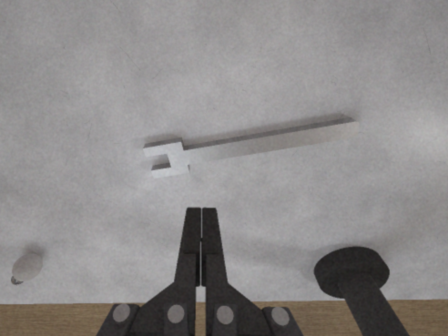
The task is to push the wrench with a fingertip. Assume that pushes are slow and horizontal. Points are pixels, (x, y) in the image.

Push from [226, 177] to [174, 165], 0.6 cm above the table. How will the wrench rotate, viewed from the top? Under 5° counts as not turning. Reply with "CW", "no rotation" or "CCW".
CW

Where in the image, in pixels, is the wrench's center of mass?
[237, 146]

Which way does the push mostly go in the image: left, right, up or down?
left
